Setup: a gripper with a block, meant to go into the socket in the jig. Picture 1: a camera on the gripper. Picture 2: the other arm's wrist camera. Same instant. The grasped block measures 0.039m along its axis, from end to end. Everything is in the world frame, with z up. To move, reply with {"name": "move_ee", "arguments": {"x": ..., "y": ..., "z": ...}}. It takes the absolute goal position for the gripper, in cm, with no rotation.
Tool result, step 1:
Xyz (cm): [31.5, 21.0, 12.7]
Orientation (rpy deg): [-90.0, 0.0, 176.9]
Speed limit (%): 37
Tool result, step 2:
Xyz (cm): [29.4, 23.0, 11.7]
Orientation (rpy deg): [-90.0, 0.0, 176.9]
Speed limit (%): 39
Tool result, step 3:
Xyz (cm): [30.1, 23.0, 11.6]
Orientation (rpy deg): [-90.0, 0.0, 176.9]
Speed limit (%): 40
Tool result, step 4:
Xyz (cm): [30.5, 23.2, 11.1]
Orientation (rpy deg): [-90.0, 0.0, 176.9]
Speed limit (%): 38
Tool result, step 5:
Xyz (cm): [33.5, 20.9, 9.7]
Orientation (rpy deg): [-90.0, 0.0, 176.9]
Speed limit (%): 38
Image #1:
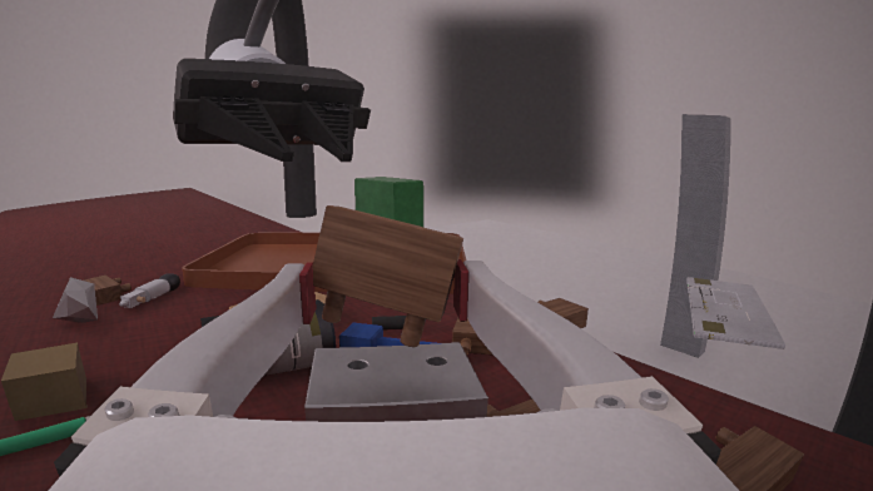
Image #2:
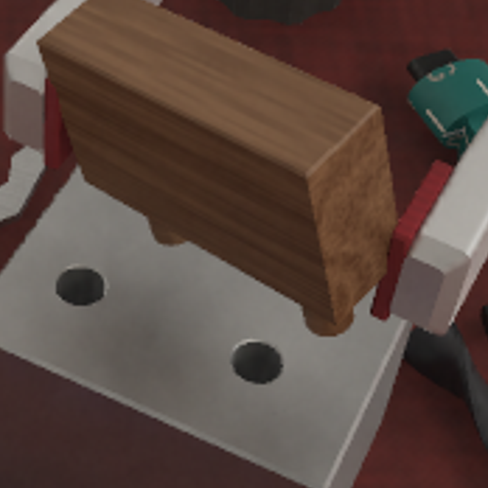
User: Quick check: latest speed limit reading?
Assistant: 38%
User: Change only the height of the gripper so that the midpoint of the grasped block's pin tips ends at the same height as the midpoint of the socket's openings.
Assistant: {"name": "move_ee", "arguments": {"x": 33.5, "y": 20.9, "z": 8.3}}
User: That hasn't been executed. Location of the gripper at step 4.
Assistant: [30.5, 23.2, 11.1]
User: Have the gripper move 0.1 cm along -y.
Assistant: {"name": "move_ee", "arguments": {"x": 33.5, "y": 20.8, "z": 9.7}}
